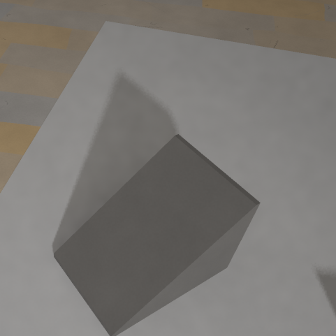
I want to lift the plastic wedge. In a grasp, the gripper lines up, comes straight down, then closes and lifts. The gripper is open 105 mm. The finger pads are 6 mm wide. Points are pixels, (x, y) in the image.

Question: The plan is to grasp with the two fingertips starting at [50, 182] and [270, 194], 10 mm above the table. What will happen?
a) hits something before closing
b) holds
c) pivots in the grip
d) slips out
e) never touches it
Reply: d
